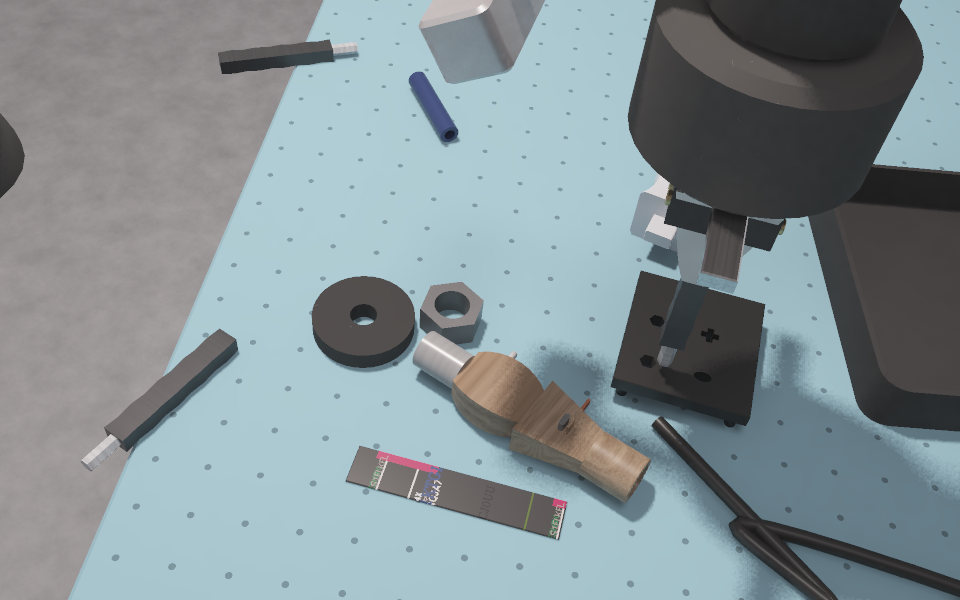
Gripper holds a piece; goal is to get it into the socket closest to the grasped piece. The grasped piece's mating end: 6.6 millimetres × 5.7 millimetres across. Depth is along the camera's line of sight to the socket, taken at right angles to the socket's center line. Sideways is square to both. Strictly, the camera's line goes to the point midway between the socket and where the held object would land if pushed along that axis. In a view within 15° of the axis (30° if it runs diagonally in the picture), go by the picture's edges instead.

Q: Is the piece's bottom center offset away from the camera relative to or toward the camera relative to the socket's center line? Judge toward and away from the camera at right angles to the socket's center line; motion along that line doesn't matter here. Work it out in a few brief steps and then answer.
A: Bottom at [664, 361], socket at [648, 361]
Gap along the axis ≈ 5.7 mm
Pushed straight in, it lands at [661, 369]
Its miss has a component of 2.7 px toward the camera
Scale that way ≈ 1.77 px/mm
Offset = 2.7 / 1.77 = 1.5 mm
So: Toward
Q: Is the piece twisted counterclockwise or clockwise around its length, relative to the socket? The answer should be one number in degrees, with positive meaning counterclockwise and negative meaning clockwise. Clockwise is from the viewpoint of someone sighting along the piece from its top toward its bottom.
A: 3
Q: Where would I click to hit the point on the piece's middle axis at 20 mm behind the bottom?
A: [675, 332]
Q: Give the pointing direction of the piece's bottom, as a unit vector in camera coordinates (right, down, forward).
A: [-0.08, 0.64, 0.76]
